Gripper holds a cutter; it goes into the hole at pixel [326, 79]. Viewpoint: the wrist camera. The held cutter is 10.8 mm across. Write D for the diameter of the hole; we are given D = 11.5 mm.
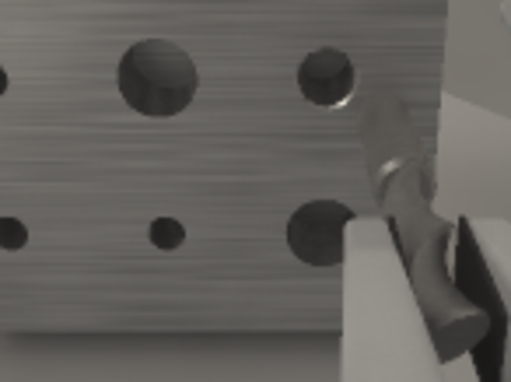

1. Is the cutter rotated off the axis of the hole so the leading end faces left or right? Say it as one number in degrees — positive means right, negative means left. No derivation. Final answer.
0.1

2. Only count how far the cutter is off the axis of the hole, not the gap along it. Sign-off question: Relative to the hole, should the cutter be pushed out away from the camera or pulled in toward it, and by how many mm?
In toward the camera, 10.5 mm

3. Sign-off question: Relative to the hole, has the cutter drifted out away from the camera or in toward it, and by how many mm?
Out away from the camera, 10.5 mm

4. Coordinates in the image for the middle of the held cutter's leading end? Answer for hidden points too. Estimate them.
(382, 117)

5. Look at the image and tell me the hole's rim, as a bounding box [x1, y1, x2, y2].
[298, 50, 355, 106]

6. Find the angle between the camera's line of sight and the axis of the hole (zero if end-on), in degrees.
15.3

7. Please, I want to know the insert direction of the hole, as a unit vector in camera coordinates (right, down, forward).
[0.00, -0.45, 0.90]

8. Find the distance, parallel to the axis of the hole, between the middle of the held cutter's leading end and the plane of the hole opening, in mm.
Hard to tell from this far: roughly 0 to 4 mm. A closer look would help.

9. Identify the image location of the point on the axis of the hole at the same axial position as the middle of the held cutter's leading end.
(326, 79)

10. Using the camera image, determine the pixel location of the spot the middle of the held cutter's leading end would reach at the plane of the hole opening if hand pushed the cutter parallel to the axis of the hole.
(382, 116)

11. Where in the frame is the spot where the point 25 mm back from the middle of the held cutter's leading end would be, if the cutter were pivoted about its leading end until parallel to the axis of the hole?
(395, 159)

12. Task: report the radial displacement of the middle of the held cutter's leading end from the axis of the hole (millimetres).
13.9
